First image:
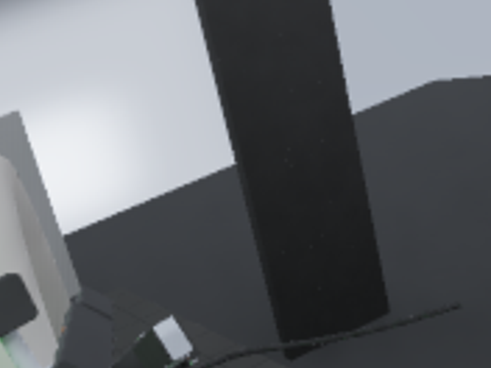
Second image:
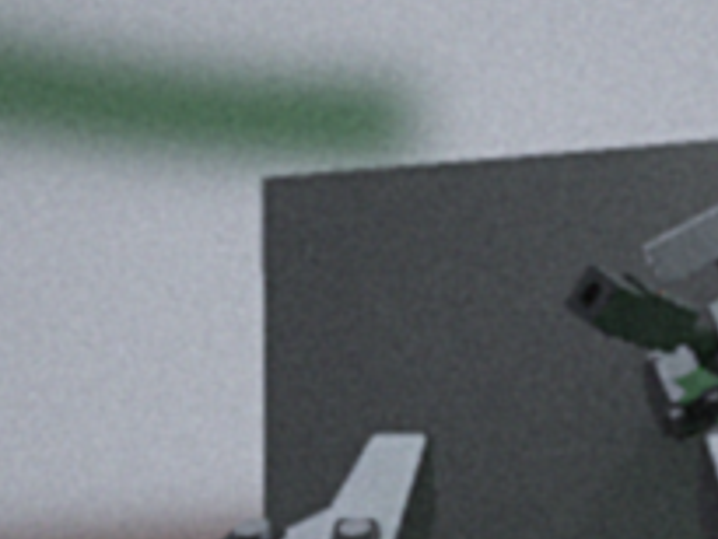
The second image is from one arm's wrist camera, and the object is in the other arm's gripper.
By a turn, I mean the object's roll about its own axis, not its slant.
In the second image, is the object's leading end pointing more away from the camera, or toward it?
toward

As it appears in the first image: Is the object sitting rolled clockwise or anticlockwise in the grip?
clockwise

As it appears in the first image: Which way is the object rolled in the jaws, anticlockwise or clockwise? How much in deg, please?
28 degrees clockwise

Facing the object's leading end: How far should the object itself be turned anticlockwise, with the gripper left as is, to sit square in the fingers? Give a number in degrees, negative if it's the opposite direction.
-28
